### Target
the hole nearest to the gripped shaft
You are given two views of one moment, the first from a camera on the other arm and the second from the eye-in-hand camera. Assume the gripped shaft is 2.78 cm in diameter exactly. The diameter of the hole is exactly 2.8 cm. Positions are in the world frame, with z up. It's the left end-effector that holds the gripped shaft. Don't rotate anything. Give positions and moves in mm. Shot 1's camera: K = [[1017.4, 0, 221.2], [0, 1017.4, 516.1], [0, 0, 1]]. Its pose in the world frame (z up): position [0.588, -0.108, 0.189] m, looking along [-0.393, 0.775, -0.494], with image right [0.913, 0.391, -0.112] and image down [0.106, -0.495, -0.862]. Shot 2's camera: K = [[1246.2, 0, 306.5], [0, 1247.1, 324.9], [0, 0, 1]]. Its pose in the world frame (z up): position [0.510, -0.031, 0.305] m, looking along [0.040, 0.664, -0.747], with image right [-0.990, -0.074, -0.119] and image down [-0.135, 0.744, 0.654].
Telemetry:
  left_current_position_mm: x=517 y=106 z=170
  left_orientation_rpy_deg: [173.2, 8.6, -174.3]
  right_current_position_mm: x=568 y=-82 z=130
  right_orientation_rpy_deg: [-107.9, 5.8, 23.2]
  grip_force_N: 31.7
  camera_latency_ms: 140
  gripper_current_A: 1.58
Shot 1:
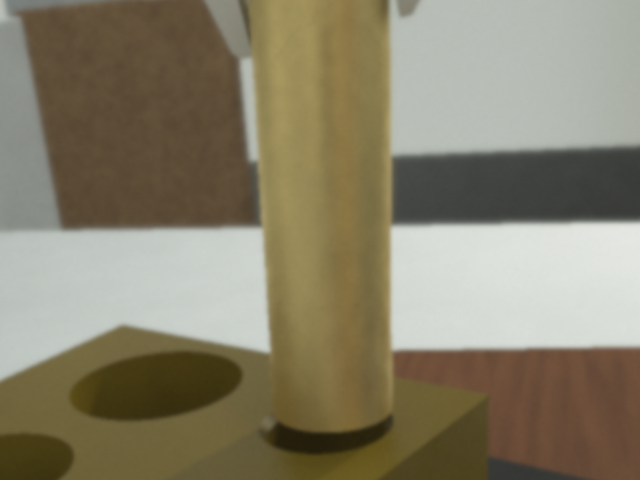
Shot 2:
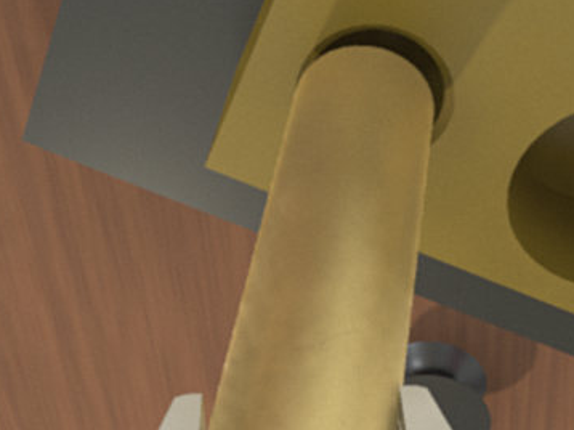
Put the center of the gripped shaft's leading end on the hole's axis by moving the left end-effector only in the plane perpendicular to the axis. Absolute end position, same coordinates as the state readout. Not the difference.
x=515 y=106 z=170
